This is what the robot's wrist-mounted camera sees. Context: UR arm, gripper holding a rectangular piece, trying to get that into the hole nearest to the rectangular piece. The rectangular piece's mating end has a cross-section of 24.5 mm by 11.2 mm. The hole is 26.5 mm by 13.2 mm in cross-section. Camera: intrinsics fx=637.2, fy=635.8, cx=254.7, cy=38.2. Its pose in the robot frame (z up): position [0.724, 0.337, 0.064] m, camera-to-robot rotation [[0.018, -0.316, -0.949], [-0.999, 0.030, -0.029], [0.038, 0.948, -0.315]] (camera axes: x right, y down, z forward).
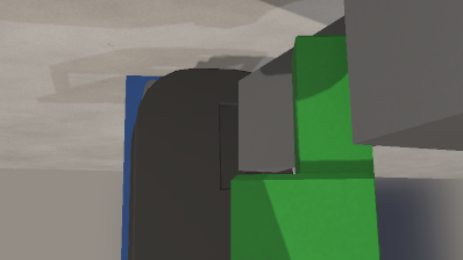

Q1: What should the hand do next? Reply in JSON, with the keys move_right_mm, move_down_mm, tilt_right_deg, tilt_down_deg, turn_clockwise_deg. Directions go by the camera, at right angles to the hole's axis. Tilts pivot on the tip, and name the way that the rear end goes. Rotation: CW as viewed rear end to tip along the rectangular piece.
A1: {"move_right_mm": 1.9, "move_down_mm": 0.4, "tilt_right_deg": -11, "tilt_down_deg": 0, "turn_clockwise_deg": -1}

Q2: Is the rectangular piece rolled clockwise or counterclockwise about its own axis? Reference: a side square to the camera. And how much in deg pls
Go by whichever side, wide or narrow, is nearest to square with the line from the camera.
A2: 25 degrees clockwise

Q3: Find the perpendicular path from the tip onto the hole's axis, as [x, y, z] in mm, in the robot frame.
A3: [-0.4, -1.8, 0.5]

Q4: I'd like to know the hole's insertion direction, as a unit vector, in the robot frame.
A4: [-0.98, 0.20, 0.00]

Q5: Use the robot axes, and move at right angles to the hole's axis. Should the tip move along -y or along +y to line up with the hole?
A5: -y

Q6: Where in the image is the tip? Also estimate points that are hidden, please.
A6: [255, 127]

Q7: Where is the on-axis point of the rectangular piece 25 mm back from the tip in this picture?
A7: [297, 108]

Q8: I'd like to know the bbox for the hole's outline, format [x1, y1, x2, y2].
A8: [220, 104, 263, 188]

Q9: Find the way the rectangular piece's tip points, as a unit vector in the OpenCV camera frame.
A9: [-0.41, 0.30, 0.86]

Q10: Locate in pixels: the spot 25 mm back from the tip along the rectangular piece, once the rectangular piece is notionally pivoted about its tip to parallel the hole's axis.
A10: [278, 107]

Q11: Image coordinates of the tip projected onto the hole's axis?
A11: [262, 128]

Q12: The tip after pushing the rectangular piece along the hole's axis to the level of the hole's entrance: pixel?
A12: [235, 143]
